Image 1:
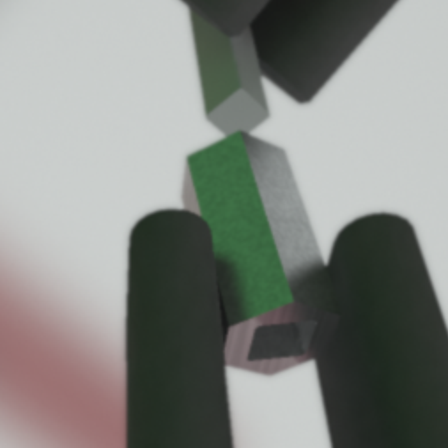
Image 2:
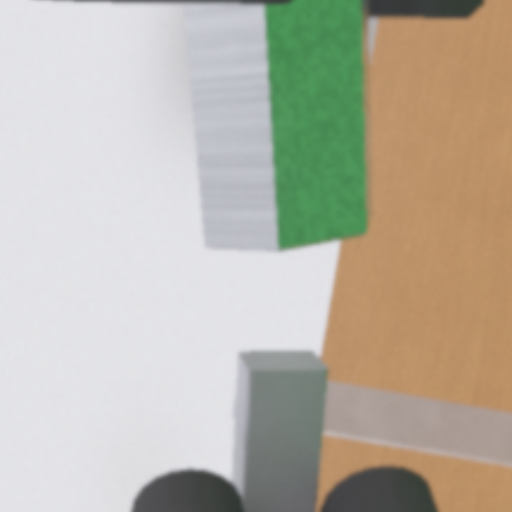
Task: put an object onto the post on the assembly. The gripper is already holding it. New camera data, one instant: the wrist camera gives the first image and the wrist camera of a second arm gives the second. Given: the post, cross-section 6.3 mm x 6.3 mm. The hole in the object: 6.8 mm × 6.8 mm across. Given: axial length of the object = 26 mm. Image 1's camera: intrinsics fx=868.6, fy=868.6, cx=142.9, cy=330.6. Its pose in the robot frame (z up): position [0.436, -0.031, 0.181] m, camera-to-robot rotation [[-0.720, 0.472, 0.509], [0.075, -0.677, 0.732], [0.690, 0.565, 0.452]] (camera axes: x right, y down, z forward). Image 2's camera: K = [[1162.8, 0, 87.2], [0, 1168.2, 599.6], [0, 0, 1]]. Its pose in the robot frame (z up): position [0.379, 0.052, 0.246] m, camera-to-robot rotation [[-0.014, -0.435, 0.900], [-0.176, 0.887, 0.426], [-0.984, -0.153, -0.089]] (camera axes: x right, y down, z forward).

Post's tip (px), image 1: (238, 116)
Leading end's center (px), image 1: (231, 171)
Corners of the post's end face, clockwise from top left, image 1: (203, 117), (241, 87), (272, 115), (235, 144)
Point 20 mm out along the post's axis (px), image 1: (259, 222)
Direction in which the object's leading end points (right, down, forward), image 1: [-0.15, -0.81, 0.57]
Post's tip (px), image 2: (281, 359)
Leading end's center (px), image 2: (289, 233)
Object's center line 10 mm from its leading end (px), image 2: (282, 96)
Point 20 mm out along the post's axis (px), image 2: (300, 87)
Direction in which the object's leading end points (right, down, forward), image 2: [0.13, 0.89, 0.45]
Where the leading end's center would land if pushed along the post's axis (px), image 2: (281, 353)
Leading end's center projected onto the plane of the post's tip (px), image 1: (223, 125)
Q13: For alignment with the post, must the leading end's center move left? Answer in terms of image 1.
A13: No
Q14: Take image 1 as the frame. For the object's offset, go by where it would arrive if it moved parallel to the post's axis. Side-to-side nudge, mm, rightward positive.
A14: 2.1 mm
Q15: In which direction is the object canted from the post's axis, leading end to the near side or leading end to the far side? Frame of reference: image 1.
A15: Near side
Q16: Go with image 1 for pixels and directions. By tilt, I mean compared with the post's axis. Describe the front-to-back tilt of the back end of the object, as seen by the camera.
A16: Leaning away from the camera
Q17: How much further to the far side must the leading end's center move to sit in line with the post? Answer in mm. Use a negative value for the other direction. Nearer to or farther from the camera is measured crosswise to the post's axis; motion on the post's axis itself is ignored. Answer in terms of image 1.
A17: -0.8
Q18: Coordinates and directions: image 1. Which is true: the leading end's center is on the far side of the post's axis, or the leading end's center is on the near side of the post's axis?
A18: Far side
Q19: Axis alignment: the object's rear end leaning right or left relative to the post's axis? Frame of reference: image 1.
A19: Right
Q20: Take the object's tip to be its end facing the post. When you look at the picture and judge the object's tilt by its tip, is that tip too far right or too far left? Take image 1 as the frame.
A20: The tip is too far left.
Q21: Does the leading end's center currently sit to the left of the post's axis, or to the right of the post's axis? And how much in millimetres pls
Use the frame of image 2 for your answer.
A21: 0.0 mm
